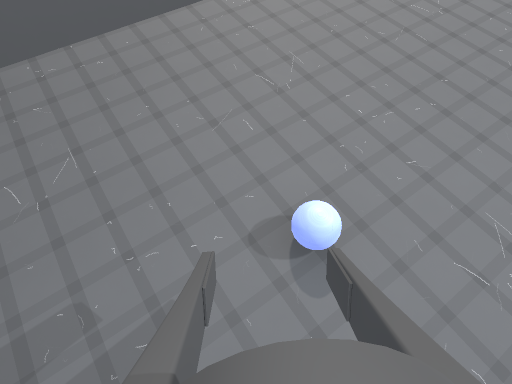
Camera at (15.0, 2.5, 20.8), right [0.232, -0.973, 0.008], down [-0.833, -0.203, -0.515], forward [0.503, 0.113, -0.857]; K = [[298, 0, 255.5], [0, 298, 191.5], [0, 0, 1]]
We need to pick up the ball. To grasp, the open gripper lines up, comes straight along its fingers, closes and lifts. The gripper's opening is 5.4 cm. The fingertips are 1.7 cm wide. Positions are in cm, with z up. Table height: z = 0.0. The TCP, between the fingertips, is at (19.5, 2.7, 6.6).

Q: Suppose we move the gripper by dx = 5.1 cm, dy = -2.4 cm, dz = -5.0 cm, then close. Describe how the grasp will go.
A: It's held firmly, and lifts cleanly.

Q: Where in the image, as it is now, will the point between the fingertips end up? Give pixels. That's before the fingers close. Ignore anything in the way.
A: (315, 225)

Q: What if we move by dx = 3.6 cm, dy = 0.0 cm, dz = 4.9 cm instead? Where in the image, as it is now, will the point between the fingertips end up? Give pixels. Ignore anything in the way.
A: (295, 144)
